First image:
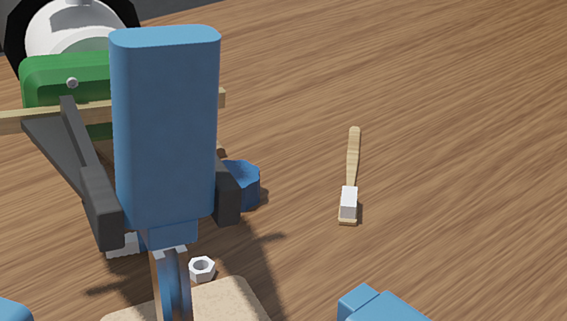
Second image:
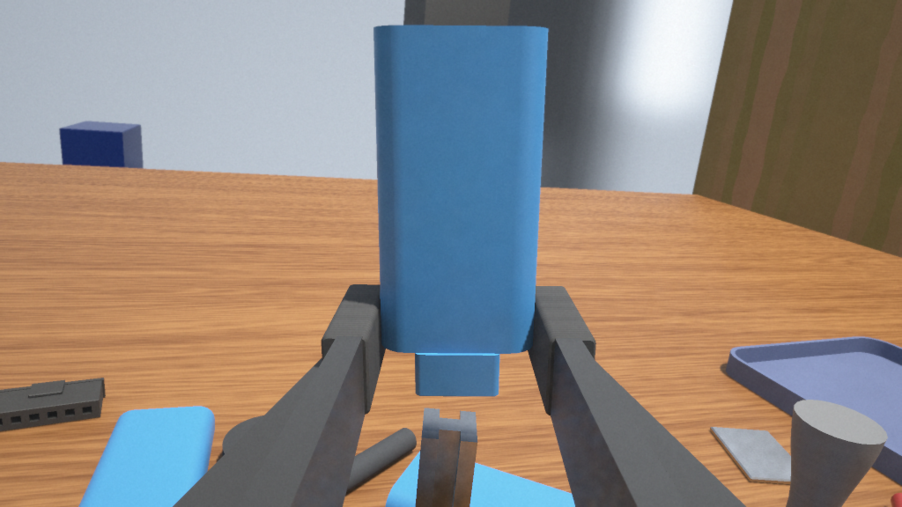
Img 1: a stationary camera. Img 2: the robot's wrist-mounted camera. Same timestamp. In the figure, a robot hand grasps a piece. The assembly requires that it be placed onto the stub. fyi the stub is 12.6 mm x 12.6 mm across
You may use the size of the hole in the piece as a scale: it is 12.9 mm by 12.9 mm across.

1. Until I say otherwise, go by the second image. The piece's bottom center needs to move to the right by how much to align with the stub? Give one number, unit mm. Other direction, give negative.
-0.4

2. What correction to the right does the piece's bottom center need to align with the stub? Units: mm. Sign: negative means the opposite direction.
-0.4

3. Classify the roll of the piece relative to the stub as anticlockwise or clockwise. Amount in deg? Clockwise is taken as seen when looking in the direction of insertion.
0 degrees

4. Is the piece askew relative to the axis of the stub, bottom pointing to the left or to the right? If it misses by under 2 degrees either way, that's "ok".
right

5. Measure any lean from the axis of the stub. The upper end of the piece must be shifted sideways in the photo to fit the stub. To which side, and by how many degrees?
Right, 5°

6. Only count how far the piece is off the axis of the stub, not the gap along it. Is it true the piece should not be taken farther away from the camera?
Yes

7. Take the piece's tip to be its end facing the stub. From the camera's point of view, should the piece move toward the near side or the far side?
Toward the near side.

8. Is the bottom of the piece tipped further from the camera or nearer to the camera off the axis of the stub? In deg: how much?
nearer, 1 degree

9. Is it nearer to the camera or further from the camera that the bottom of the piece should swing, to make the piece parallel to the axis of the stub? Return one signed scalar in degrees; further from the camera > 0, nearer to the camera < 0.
1
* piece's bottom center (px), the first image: (166, 232)
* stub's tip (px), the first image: (166, 245)
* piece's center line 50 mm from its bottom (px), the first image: (165, 112)
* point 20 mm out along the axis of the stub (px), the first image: (162, 203)
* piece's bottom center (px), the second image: (456, 377)
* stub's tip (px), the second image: (449, 424)
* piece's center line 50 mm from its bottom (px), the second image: (459, 165)
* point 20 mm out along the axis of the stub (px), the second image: (458, 346)
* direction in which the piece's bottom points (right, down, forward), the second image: [-0.01, 0.96, 0.27]
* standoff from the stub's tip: 9.9 mm
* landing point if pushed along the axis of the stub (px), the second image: (452, 413)
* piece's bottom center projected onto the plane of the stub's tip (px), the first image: (168, 252)
